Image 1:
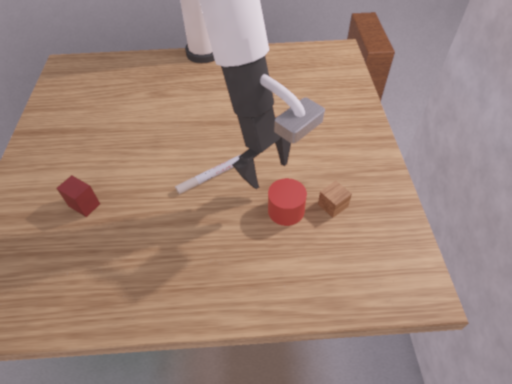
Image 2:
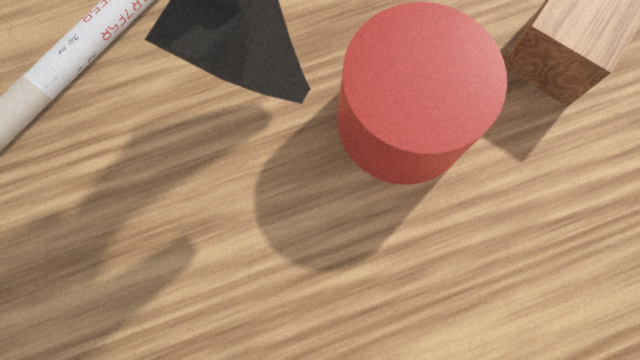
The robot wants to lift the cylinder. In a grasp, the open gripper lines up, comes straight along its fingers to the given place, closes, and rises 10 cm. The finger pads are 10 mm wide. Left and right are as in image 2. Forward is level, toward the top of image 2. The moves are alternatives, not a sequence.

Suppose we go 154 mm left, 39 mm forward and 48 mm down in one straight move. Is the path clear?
Yes.

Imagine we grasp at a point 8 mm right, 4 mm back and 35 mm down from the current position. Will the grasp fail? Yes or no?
Yes

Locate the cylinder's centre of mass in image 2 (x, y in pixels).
[412, 100]

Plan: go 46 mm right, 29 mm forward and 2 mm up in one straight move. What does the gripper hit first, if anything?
Nothing

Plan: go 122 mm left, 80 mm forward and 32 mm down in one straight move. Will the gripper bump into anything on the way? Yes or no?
No
